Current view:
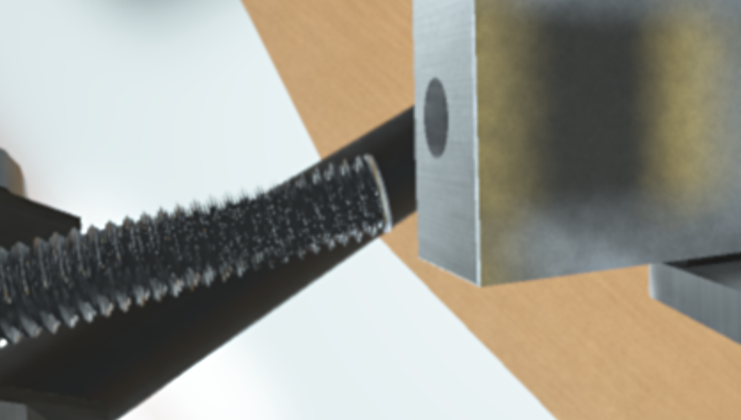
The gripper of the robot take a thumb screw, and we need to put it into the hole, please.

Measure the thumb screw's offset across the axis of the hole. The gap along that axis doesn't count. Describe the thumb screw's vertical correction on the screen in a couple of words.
Move it up
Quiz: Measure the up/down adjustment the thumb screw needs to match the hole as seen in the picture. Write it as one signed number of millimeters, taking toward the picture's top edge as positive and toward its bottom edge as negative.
+7.2 mm
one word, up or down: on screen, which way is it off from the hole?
down
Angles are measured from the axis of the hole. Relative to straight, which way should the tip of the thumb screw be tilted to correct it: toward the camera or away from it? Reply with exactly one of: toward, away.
away
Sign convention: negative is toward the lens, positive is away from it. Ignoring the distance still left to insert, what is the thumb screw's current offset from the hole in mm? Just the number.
-4.0
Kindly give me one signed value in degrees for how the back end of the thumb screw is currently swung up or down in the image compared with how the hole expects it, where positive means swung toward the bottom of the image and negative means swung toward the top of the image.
+12°
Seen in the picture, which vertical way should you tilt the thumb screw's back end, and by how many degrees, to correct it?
Up, 12°
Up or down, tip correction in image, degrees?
Down 12°
